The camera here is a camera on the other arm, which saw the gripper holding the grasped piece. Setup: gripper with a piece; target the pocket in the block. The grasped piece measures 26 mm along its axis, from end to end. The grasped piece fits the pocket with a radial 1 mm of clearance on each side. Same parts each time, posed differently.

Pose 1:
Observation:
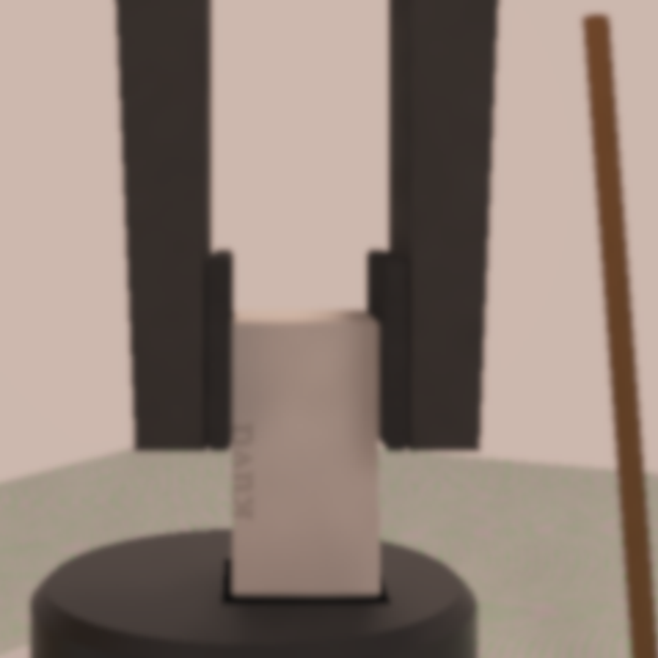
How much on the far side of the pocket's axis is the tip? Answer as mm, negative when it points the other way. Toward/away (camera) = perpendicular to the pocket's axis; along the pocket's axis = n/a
0
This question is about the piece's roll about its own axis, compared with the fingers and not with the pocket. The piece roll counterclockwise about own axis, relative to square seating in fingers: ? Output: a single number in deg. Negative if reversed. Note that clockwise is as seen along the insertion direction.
0
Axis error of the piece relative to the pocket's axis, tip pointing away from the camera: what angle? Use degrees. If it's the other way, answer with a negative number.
0
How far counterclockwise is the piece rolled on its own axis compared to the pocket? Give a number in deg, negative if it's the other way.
0
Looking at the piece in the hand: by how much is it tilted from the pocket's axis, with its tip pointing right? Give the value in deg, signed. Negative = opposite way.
0
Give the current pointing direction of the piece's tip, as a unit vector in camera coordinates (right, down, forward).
[0.00, 1.00, -0.02]

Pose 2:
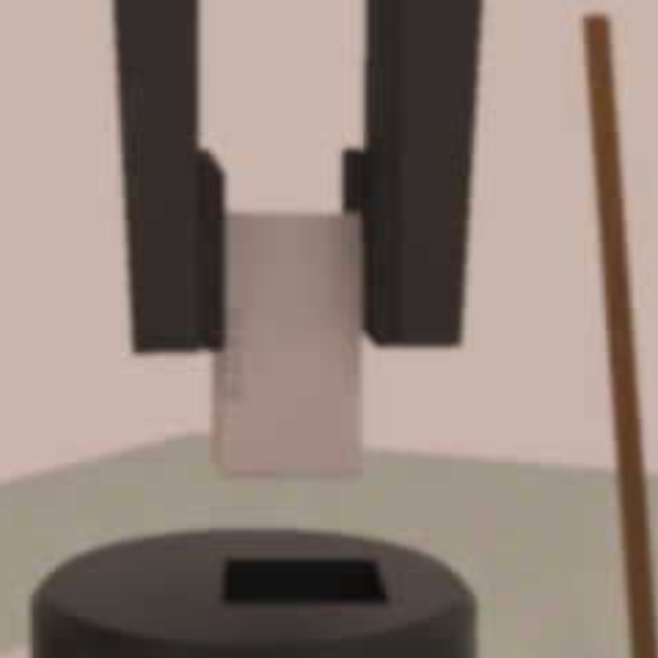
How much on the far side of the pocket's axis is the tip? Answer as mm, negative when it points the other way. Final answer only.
5
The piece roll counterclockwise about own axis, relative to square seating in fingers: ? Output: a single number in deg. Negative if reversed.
0
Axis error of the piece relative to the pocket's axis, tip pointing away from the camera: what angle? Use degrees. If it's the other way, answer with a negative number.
-6
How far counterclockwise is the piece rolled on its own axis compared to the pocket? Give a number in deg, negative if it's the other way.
6
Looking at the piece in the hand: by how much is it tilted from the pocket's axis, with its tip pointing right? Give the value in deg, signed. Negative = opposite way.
0
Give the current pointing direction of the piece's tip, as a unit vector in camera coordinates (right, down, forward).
[-0.01, 0.99, -0.12]

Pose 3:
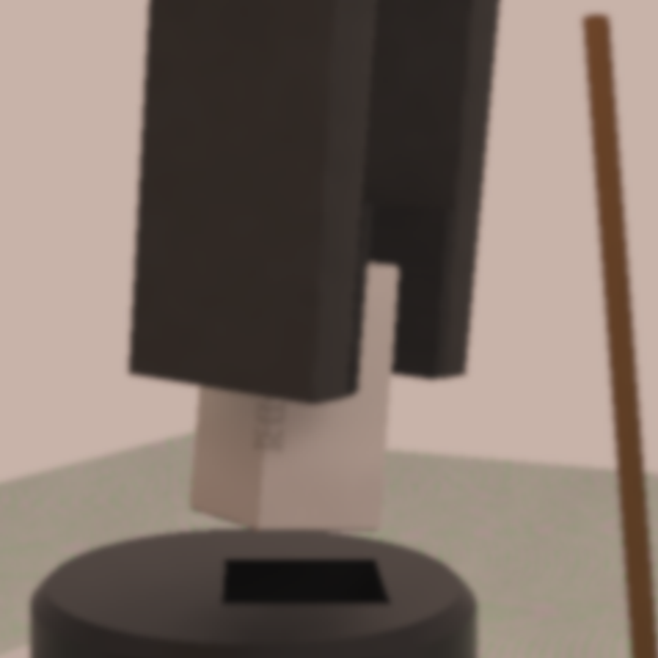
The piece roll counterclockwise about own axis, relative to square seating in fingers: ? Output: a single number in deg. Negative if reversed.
-30
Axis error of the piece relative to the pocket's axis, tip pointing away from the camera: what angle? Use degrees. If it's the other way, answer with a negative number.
-6
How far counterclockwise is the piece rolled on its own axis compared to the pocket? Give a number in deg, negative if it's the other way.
30
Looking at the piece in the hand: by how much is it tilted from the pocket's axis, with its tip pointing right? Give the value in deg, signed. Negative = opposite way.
-4
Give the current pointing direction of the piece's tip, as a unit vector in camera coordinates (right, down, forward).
[-0.08, 0.99, -0.12]

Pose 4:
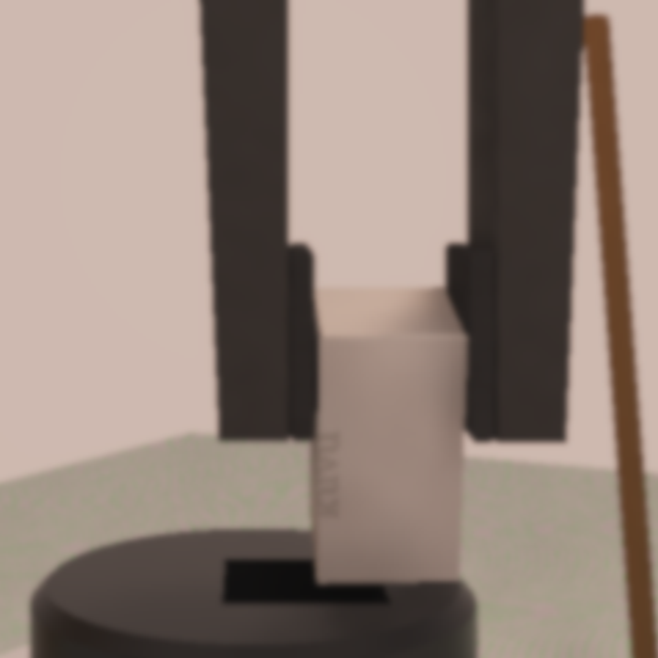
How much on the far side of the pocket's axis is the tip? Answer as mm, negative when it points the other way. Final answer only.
5
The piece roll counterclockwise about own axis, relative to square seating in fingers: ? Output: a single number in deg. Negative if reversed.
2
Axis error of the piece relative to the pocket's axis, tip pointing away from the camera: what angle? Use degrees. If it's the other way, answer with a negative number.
16
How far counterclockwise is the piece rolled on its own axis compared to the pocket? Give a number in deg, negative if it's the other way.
1
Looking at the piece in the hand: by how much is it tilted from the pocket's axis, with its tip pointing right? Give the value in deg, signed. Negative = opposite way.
-1
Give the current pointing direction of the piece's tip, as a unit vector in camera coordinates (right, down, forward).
[0.01, 0.97, 0.25]

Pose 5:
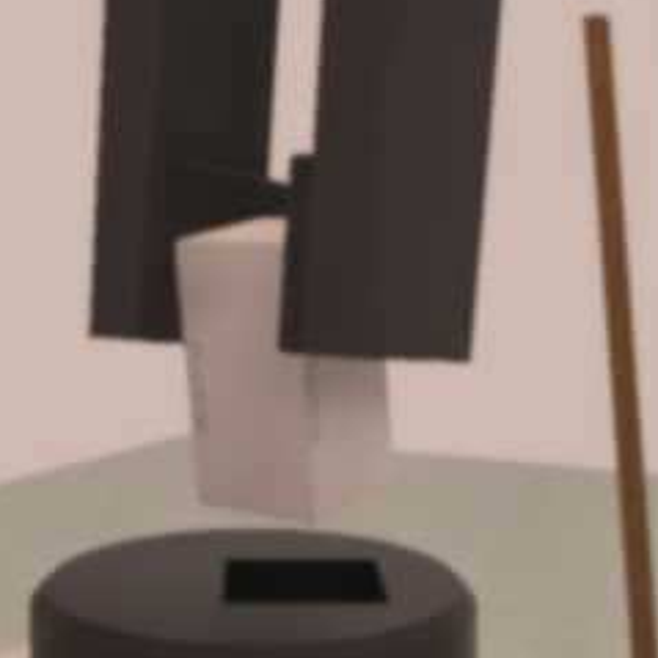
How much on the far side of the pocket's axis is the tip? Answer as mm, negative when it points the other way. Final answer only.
-2
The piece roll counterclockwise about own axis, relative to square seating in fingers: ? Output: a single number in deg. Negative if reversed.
0
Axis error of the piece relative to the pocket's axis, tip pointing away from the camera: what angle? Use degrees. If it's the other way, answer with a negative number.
7
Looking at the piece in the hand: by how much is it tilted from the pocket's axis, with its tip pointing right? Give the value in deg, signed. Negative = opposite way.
4
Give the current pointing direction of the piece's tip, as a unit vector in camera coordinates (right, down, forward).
[0.08, 0.99, 0.10]

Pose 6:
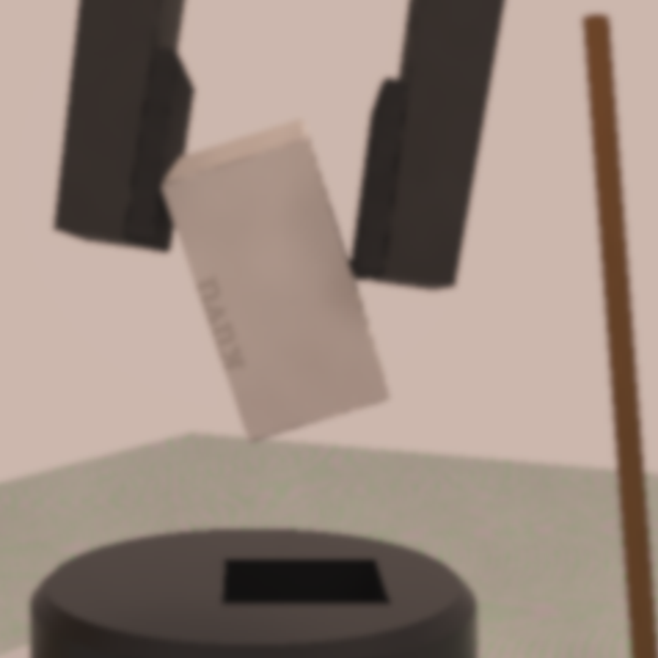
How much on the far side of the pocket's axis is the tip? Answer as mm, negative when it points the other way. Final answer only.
-2
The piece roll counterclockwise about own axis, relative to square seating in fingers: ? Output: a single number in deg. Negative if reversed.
4
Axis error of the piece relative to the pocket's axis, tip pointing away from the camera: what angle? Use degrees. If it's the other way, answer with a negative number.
11
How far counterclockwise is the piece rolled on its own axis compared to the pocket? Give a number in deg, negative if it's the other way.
-2
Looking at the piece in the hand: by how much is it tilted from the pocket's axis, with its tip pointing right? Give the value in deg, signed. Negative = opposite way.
17
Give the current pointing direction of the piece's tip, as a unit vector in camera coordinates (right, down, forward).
[0.31, 0.94, 0.16]

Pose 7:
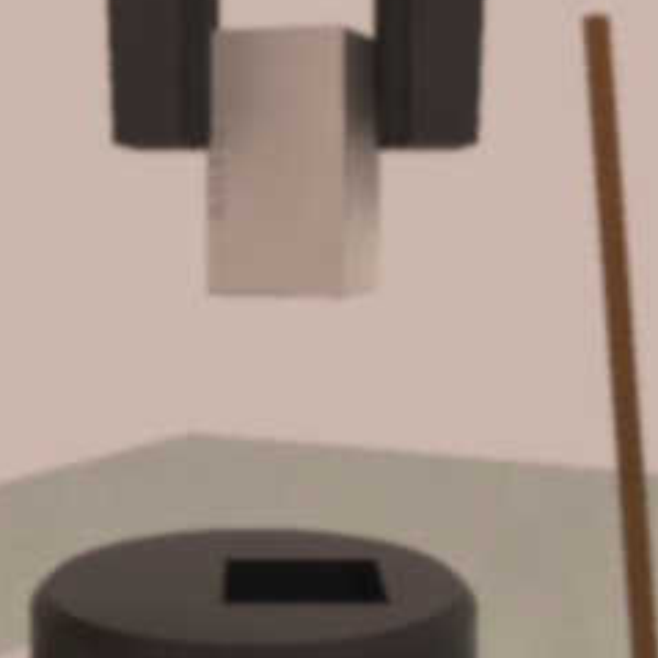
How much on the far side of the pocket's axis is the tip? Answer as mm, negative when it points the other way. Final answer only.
2
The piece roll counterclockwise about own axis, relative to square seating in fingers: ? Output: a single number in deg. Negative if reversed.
-17
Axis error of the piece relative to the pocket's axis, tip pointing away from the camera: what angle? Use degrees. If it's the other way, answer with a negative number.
0
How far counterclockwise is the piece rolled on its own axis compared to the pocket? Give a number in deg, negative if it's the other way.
-20
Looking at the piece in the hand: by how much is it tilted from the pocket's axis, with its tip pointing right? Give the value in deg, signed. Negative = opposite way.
0
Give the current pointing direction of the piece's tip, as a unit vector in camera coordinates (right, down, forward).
[0.00, 1.00, -0.02]

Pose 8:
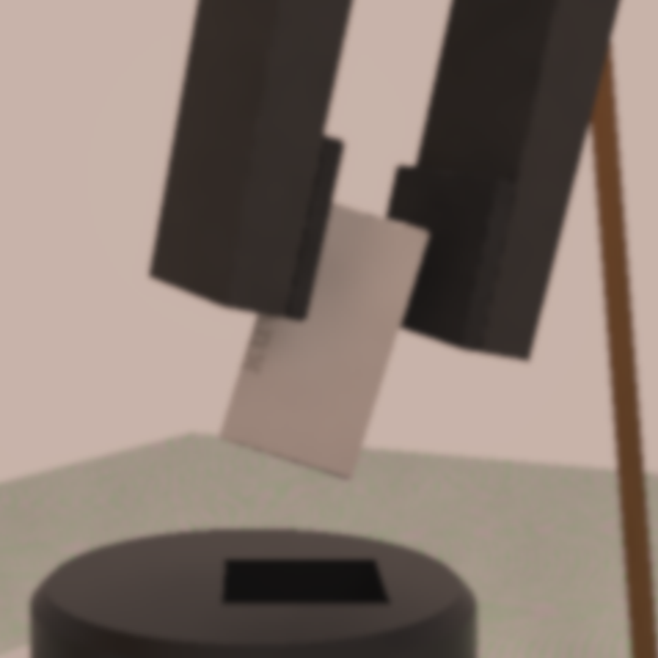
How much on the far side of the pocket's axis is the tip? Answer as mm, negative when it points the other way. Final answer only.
7
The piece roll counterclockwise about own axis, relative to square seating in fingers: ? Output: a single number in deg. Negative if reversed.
-29
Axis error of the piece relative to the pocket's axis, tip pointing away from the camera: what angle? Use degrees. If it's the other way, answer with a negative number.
0
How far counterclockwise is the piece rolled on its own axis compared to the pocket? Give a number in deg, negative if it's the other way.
-2
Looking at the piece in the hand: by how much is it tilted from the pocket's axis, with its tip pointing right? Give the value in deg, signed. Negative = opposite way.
-17
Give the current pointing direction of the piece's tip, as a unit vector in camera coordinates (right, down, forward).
[-0.30, 0.95, 0.00]
